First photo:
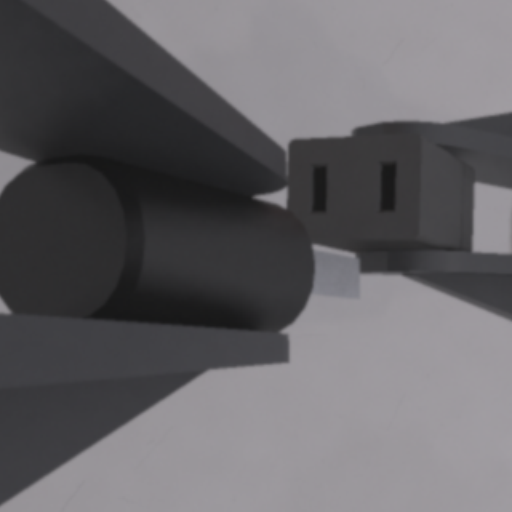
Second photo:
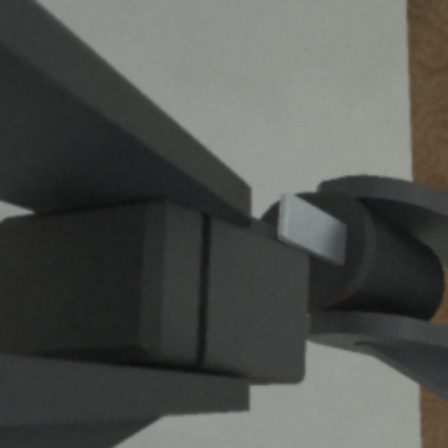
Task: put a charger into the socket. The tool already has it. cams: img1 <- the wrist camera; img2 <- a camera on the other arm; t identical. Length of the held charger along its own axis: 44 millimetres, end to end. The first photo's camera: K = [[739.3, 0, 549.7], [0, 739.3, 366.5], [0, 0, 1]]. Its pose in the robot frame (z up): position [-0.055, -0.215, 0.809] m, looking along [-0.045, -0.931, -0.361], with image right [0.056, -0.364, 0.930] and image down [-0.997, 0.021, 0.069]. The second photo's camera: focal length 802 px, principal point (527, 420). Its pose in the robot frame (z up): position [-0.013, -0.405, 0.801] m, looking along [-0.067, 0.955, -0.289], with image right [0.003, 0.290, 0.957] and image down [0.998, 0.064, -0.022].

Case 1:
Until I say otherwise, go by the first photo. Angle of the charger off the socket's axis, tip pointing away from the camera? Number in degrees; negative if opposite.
-4

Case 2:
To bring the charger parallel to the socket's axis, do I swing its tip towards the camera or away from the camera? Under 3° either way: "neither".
away

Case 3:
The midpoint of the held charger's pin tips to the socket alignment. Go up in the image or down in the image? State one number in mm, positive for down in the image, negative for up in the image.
-15.7
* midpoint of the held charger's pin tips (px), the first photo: (323, 280)
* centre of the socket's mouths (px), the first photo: (351, 187)
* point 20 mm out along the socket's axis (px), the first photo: (274, 158)
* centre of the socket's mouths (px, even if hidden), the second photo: (229, 322)
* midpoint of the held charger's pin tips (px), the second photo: (242, 216)
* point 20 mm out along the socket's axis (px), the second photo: (322, 345)
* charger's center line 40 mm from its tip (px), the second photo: (380, 282)
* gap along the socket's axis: 4.1 mm
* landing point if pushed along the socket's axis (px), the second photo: (221, 207)
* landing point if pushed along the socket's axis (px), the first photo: (337, 282)
